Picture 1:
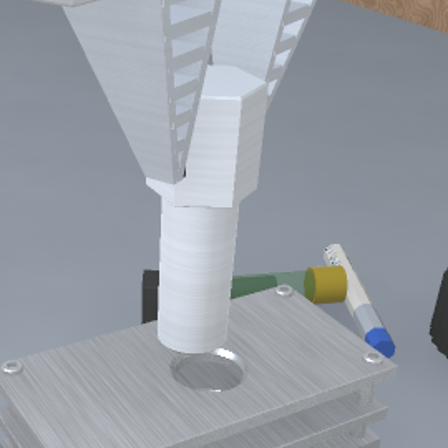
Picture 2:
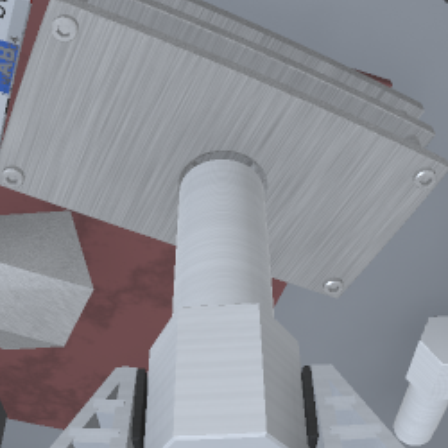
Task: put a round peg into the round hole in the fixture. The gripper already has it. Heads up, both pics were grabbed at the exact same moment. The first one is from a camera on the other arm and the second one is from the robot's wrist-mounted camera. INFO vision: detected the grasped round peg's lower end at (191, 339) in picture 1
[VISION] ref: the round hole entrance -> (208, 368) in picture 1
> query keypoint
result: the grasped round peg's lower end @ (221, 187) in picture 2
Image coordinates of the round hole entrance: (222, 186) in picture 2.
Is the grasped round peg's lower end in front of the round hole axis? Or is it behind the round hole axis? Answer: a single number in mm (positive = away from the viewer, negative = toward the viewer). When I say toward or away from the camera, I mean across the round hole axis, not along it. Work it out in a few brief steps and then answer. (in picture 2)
Picture 2: tip at (221, 187), round hole at (222, 186)
Picture 1: tip at (191, 339), round hole at (208, 368)
Let g be the gap along the axis, d the offset away from picture 2's camera, and s the offset to the right in picture 2
s ≈ -0.3 mm
In picture 2 it looks 0.1 mm out along the axis: 0.63 g + 0.78 d = 0.1
In picture 1 it looks 8.3 mm out along the axis: 0.82 g - 0.28 d + 0.49 s = 8.3
Solving: g = 8.1 mm, d = -6.4 mm
Answer: -6.4
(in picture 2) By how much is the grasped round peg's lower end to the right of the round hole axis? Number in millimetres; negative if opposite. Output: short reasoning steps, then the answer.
Tip at (221, 187), round hole at (222, 186)
Gap along the axis ≈ 8.1 mm
Pushed straight in, it lands at (221, 167)
Its miss has a component of 1.2 px to the left
Scale that way ≈ 3.86 px/mm
Offset = 1.2 / 3.86 = 0.3 mm
Answer: -0.3
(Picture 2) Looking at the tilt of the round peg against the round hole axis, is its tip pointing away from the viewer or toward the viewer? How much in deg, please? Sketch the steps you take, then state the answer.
Tip at (221, 187)
50 mm back along its center line: (223, 355)
If it were straight, that would be at (223, 352)
The difference has a component of 2.7 px away from the viewer
At about 3.05 px/mm, that's 2.7 / 3.05 = 0.9 mm
Its rear end leans asin(0.9 / 50) = 1° that way, so its tip points toward the viewer
Answer: 1° toward
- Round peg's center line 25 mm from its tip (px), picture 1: (196, 264)
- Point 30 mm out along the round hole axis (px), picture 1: (214, 280)
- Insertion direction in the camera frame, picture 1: [-0.02, 0.78, 0.63]
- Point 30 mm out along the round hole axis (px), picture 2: (224, 269)
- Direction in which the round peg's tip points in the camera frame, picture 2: [-0.02, -0.68, 0.74]
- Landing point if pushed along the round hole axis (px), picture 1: (190, 362)
